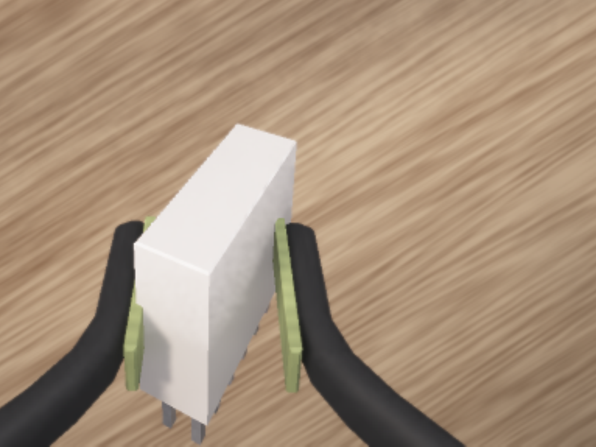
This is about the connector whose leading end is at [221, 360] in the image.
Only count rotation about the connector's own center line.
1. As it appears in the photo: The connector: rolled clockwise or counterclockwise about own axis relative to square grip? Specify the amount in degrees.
27° clockwise

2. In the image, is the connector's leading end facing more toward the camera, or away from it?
Away
